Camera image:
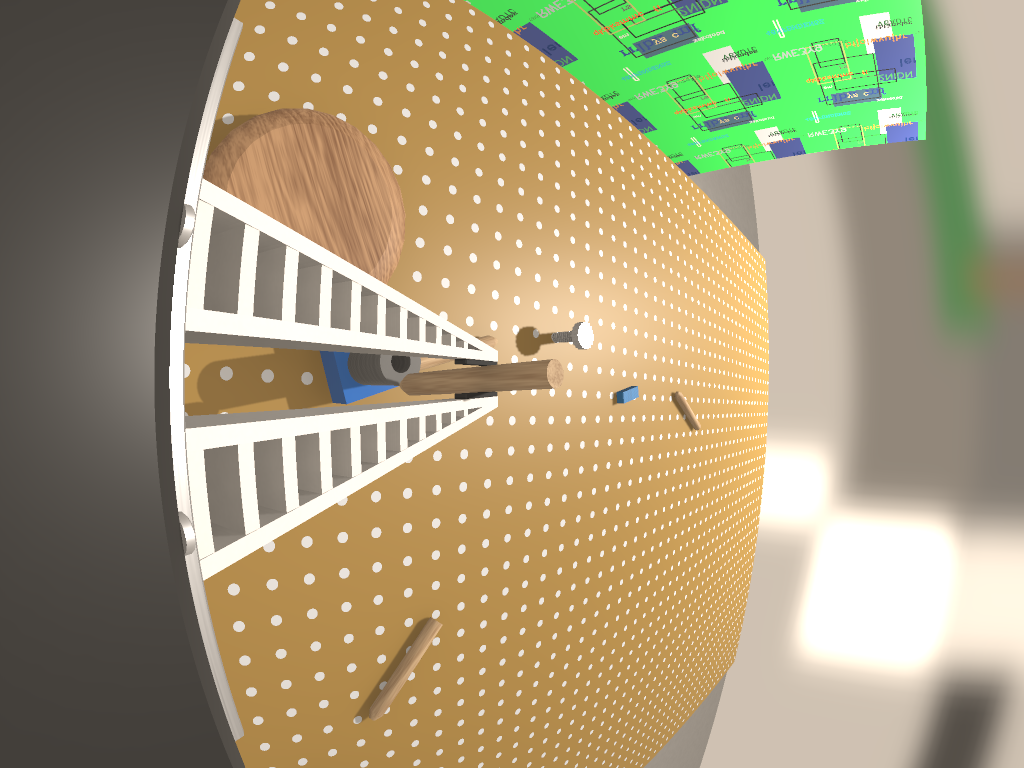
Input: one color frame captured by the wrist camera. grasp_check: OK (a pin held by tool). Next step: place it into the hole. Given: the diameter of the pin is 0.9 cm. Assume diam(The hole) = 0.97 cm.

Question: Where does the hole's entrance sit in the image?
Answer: [401, 361]
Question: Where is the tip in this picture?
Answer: [403, 385]
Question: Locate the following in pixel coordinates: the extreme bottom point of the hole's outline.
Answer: [401, 373]
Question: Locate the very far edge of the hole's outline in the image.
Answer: [410, 361]
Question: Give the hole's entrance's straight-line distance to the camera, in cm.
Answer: 19.7 cm
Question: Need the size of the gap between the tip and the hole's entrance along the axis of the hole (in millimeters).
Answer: 2 mm
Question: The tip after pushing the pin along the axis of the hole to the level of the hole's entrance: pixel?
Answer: [400, 385]
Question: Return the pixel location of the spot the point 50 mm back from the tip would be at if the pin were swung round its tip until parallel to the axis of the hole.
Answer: [483, 386]
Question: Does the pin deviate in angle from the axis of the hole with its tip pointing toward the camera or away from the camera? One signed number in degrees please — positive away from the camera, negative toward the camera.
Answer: -5
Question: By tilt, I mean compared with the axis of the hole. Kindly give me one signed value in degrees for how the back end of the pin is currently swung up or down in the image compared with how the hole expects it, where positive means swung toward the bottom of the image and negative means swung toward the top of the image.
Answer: -3°
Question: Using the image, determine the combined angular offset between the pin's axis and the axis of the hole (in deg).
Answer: 6 degrees
